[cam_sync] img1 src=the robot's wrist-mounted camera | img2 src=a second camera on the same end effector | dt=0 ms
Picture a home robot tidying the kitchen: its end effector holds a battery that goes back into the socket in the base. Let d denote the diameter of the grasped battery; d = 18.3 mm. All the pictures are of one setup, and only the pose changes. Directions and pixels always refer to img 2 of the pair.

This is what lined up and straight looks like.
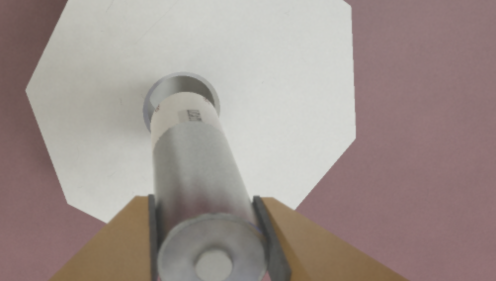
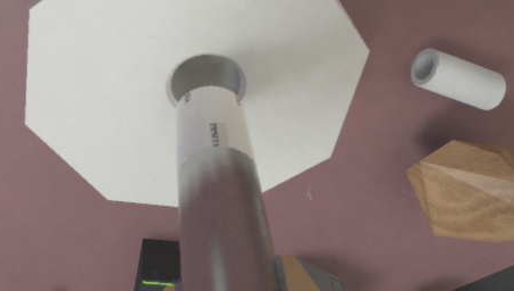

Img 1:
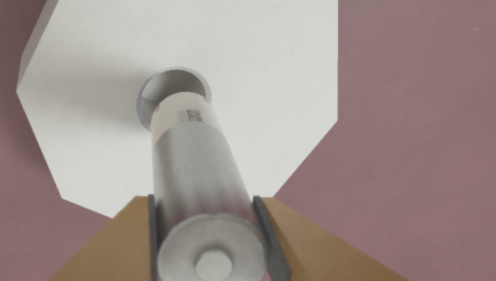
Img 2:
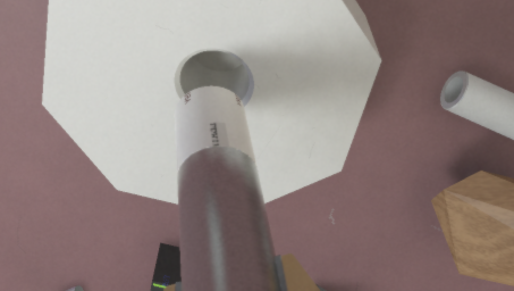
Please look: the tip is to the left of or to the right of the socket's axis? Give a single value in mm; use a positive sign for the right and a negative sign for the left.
+0.1

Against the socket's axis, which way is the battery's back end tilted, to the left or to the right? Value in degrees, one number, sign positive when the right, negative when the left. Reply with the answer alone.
+10.0

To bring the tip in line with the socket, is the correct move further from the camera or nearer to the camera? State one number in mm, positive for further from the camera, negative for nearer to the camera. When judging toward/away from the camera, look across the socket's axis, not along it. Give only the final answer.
-0.4

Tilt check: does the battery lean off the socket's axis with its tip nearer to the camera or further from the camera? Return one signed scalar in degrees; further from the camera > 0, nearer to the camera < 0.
-2.6
